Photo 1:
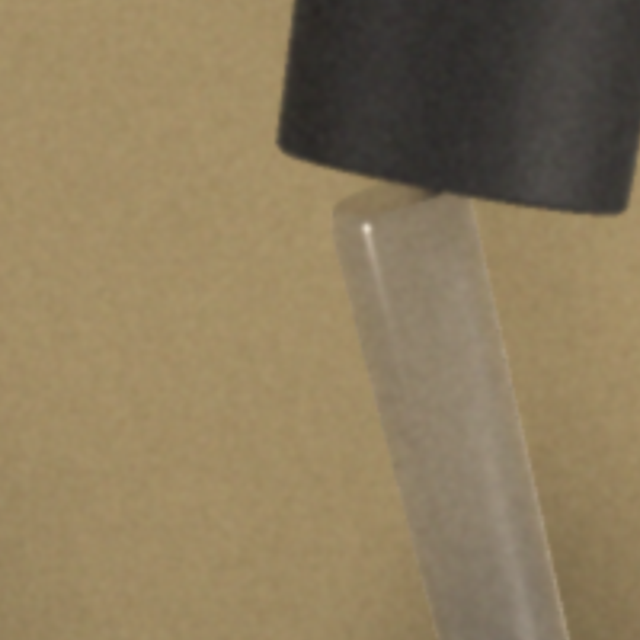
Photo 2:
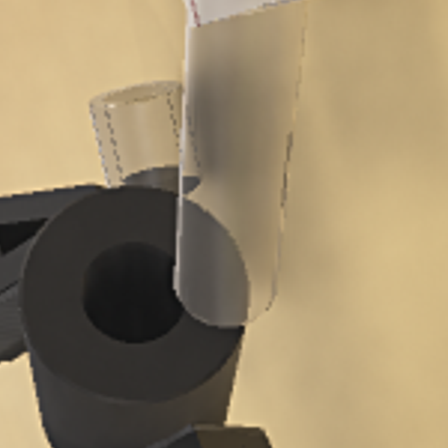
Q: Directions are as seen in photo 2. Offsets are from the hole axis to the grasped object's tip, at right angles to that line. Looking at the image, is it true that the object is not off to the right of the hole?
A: No
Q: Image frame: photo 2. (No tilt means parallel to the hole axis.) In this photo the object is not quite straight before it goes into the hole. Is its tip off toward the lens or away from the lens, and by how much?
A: Toward the lens, 24°
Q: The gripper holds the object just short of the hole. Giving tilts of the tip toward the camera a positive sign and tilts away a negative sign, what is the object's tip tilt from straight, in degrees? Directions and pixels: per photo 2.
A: +24°
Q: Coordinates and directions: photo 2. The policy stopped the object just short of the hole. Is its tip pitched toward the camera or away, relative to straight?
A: Its tip is pitched toward the camera.
